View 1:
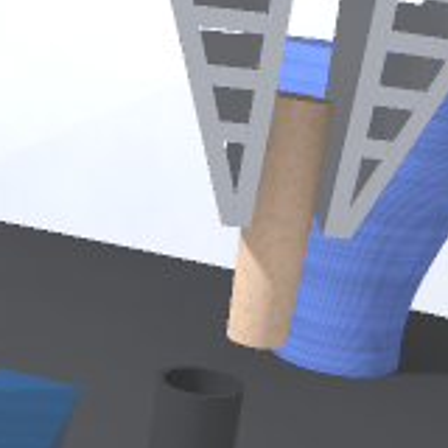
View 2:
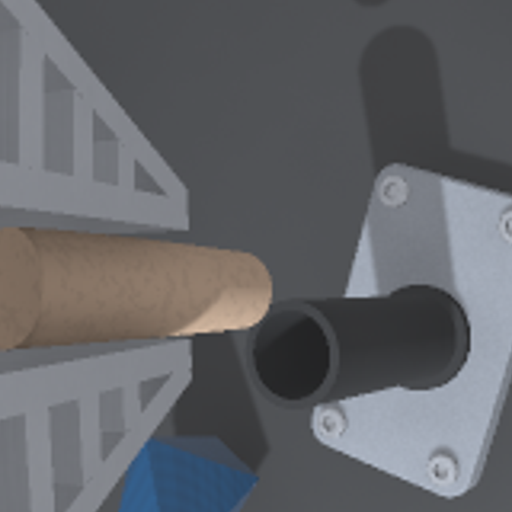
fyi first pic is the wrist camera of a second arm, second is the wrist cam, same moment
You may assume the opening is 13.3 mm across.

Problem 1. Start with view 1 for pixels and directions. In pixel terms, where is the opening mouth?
(200, 381)

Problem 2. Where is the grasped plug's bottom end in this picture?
(256, 338)

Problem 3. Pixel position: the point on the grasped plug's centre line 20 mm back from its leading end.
(274, 231)

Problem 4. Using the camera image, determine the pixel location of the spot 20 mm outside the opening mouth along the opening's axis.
(214, 274)

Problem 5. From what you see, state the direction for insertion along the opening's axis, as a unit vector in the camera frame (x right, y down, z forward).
[-0.10, 0.93, 0.36]

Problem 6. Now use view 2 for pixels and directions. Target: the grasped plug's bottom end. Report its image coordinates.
(239, 290)

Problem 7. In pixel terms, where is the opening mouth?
(290, 355)

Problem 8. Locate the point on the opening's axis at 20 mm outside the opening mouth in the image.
(209, 366)

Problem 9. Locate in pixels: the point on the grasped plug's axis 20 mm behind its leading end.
(148, 288)

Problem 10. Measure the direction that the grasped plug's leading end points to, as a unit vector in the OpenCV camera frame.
[0.49, -0.02, 0.87]

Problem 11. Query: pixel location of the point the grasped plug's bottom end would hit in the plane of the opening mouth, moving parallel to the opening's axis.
(270, 289)

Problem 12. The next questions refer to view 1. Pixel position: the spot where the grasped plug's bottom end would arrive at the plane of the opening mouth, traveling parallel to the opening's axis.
(249, 379)

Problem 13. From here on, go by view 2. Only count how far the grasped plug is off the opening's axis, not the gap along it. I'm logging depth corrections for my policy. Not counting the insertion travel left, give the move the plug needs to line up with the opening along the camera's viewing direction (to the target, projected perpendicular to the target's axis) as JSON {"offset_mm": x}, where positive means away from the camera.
{"offset_mm": -3}

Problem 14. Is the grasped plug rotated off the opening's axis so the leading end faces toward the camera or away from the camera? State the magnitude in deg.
1° away

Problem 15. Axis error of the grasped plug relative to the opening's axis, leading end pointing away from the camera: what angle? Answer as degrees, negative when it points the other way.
1
